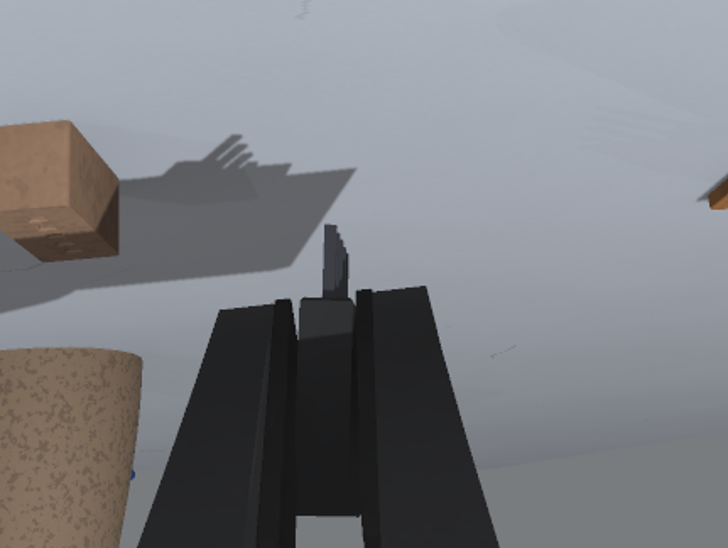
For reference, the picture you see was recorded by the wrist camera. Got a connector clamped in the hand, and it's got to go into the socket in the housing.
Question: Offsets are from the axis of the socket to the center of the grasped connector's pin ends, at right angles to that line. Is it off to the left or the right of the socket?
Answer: right

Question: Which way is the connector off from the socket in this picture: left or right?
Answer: right

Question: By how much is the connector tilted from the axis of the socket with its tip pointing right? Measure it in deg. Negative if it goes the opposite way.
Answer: 5

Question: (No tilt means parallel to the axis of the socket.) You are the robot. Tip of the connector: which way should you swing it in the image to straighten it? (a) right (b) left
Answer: b

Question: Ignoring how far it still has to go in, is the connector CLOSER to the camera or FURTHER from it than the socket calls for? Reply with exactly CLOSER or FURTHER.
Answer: CLOSER

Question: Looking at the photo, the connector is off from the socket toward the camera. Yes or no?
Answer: Yes

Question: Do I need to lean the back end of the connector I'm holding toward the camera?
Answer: Yes.

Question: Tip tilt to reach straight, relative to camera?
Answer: 3° away from the camera.

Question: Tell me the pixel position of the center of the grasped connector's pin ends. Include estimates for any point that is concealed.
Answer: (337, 240)

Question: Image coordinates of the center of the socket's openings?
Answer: (54, 235)

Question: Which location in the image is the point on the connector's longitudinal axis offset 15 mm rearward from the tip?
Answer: (332, 411)

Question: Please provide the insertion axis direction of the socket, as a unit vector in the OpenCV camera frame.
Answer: [-0.08, -0.90, 0.42]

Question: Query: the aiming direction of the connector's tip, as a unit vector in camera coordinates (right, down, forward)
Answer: [0.02, -0.92, 0.38]

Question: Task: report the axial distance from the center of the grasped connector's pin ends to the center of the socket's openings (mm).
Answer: 6.8

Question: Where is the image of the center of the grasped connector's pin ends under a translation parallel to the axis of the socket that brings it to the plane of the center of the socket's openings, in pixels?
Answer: (332, 168)

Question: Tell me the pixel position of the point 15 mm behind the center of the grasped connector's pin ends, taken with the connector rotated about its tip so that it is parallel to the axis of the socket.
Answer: (348, 410)
